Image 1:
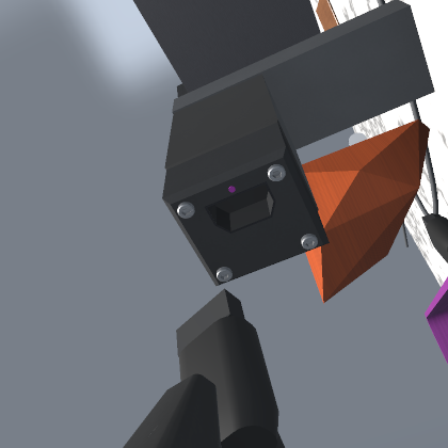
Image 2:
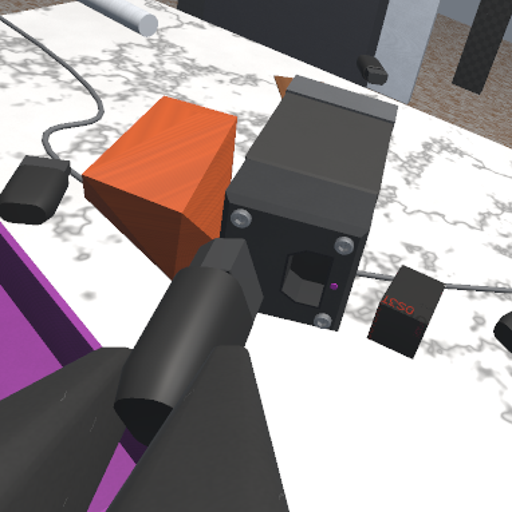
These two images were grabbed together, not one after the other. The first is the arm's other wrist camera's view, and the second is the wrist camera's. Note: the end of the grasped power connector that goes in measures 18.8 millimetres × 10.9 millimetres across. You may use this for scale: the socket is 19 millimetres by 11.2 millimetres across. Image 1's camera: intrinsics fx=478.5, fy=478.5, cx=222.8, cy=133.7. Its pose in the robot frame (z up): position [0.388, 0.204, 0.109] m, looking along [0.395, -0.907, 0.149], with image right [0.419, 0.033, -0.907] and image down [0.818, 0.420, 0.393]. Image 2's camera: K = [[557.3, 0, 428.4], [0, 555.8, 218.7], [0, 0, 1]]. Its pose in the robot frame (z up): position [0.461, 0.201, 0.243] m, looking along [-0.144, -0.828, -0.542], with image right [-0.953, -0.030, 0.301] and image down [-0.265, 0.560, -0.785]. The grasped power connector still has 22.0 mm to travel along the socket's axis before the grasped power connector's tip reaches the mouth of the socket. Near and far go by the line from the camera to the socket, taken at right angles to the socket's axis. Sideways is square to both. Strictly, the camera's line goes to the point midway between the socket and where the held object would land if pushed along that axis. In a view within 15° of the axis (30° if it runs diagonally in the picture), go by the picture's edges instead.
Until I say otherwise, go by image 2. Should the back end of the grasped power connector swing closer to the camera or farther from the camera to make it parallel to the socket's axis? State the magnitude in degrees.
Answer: Closer, 7°
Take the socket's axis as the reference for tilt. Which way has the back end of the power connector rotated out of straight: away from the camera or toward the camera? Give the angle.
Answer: Away from the camera, 7°
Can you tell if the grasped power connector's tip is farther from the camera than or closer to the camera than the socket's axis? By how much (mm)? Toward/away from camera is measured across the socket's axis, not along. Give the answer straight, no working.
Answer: Closer, 15 mm
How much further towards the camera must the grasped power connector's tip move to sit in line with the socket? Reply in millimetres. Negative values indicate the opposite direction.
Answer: -15
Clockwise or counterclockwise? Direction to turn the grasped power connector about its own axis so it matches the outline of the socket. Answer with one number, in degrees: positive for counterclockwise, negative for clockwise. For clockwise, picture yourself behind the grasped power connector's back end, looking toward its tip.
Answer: -18
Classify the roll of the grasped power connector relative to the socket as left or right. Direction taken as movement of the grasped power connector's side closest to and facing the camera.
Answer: Left
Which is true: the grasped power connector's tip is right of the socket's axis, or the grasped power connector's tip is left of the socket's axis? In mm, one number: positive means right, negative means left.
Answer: -18
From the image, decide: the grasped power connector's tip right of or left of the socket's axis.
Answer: Left
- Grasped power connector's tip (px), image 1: (213, 318)
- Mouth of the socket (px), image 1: (243, 210)
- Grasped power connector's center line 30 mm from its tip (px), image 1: (230, 415)
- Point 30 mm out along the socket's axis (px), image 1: (251, 278)
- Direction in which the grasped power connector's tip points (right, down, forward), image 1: [-0.14, -0.37, 0.92]
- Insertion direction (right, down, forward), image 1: [-0.03, -0.42, 0.91]
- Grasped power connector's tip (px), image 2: (231, 267)
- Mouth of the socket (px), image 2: (305, 278)
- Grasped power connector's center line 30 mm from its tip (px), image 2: (177, 381)
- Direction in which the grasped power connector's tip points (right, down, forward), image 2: [0.07, -0.65, 0.76]
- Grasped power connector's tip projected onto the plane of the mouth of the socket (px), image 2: (259, 214)
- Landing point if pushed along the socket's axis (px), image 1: (212, 266)
